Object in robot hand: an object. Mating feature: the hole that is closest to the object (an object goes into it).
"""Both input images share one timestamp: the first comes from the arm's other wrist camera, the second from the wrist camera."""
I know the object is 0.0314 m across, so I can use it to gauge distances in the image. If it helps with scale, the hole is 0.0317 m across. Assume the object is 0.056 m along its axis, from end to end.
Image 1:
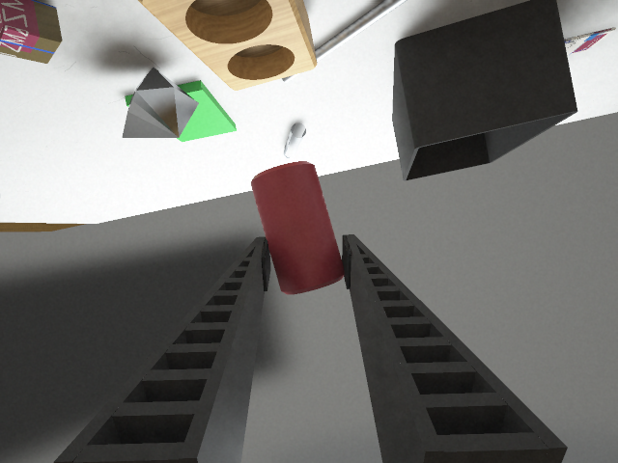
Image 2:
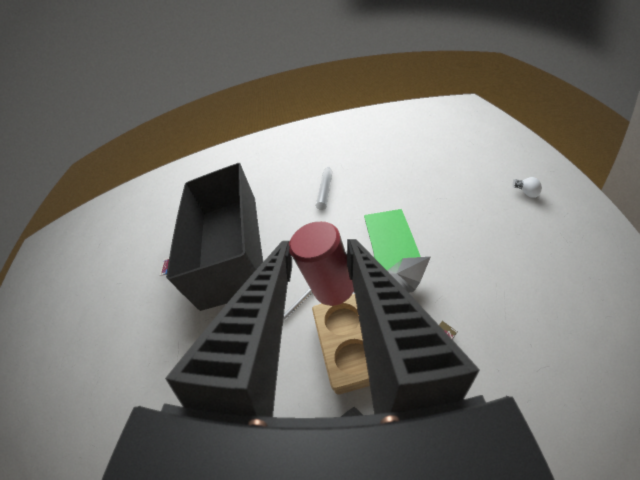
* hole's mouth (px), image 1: (261, 63)
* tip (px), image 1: (281, 171)
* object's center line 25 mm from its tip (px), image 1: (296, 222)
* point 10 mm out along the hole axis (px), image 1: (265, 84)
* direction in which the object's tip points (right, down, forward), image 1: [-0.27, -0.96, 0.00]
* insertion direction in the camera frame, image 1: [-0.18, -0.98, 0.01]
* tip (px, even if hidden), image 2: (334, 288)
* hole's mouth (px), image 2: (342, 318)
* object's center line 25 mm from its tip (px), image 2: (326, 268)
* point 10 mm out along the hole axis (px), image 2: (340, 313)
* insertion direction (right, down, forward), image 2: [0.17, 0.65, 0.74]
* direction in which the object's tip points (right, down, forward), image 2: [0.26, 0.64, 0.72]
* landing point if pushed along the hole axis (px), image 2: (341, 317)
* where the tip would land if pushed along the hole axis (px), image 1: (261, 65)
